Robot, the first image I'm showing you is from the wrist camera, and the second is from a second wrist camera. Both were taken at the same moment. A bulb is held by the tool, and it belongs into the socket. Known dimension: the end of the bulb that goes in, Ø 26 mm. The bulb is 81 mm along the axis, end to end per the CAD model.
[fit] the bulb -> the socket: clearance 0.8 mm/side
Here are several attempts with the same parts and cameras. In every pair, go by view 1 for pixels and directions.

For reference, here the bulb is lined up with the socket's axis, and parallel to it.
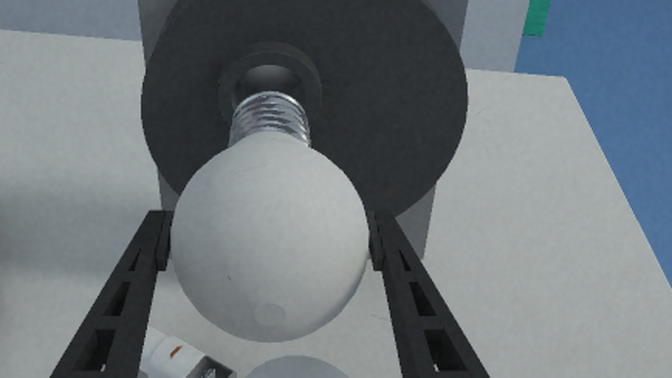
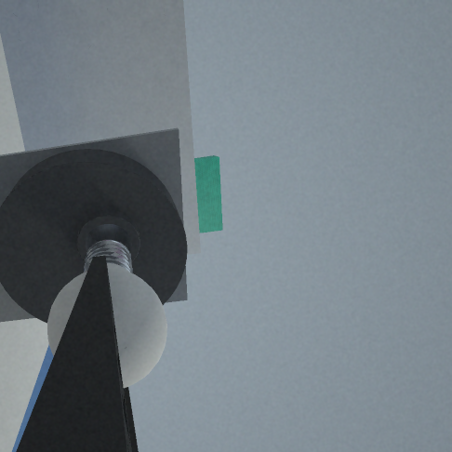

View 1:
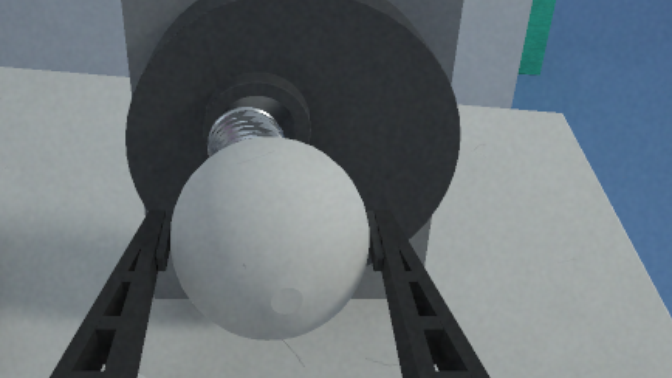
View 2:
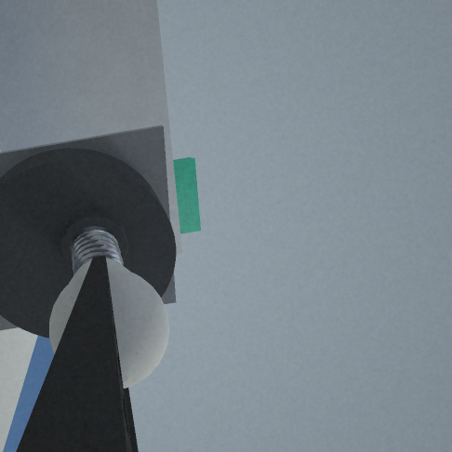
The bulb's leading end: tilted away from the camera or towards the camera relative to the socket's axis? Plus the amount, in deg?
Away, 3.9°
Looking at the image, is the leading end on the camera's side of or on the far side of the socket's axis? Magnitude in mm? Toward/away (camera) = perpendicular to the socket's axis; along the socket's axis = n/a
Camera's side, 0.3 mm
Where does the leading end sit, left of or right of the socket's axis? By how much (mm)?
Left, 4.0 mm
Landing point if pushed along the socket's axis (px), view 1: (245, 130)
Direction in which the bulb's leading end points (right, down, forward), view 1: [-0.15, -0.39, 0.91]
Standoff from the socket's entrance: 7.2 mm

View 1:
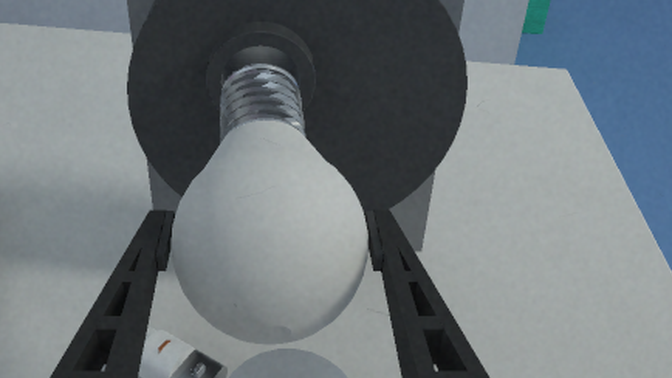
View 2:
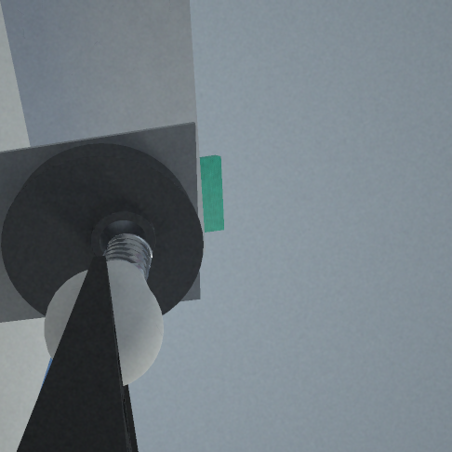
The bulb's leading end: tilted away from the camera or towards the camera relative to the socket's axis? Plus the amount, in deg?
Towards, 14.1°
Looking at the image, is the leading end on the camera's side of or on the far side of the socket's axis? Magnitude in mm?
Camera's side, 3.2 mm
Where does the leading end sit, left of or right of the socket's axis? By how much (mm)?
Left, 0.2 mm
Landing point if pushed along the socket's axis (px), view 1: (260, 74)
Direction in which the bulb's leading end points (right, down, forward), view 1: [-0.06, -0.70, 0.71]
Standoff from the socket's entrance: 12.8 mm

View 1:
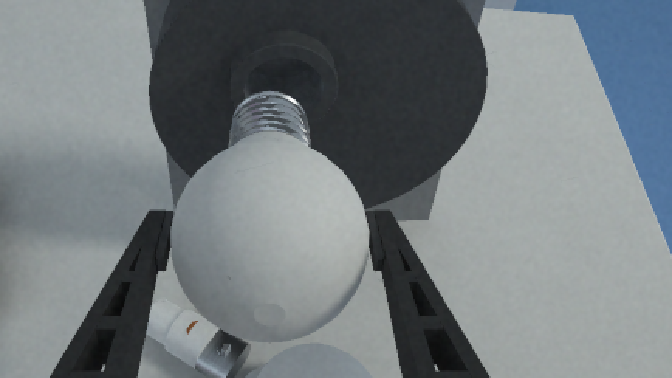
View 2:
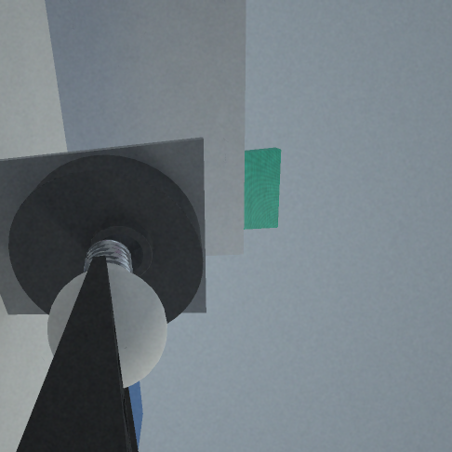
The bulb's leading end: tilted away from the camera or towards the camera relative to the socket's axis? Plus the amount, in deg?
Away, 9.2°
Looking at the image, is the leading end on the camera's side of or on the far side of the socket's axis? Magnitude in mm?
Far side, 4.2 mm
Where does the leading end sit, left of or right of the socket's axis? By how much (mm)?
Left, 5.2 mm
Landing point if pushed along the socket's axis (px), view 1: (269, 100)
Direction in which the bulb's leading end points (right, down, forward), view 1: [0.00, -0.50, 0.87]
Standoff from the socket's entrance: 11.9 mm

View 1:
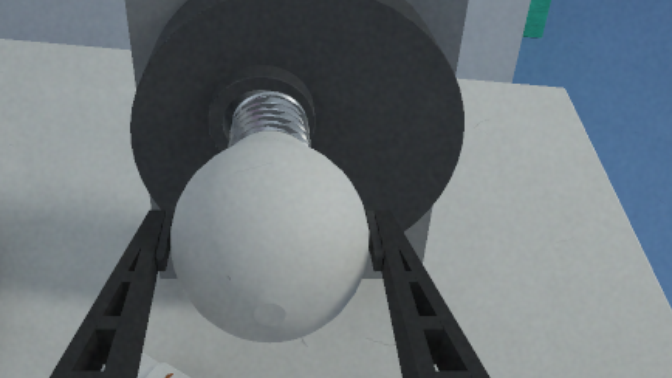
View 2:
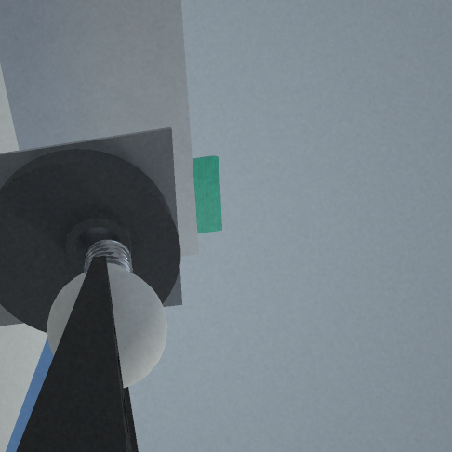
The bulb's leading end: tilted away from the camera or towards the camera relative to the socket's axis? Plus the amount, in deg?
0.0°
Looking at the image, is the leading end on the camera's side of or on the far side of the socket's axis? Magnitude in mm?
Camera's side, 5.4 mm
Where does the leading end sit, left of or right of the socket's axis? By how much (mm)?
Right, 2.8 mm
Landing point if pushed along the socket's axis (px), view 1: (269, 111)
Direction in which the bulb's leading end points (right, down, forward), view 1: [0.00, -0.50, 0.87]
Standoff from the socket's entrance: 7.6 mm
